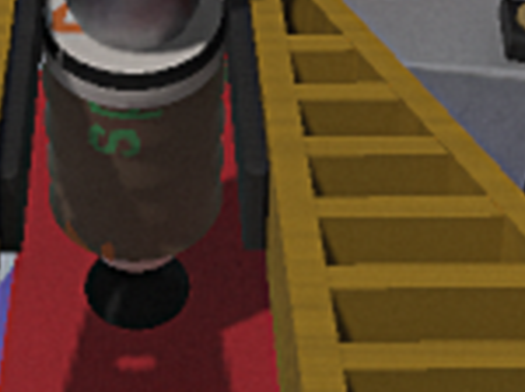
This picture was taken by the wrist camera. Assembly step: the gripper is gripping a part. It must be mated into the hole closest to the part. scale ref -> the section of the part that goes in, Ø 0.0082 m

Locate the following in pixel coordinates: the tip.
(136, 233)
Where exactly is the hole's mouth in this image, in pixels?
(137, 286)
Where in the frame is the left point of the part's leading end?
(90, 234)
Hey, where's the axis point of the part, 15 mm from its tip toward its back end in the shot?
(134, 116)
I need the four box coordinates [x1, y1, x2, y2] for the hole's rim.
[84, 243, 189, 330]
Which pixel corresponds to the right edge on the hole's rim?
(190, 285)
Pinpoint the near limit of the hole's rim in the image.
(137, 330)
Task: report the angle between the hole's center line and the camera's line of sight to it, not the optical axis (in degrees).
36.1
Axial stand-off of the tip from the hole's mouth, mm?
8 mm
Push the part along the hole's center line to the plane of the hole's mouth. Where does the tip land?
(137, 290)
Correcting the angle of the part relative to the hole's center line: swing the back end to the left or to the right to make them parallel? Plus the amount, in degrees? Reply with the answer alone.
0.1° left
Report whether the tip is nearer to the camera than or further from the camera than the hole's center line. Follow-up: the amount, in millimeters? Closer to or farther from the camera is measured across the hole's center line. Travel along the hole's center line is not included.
1 mm nearer
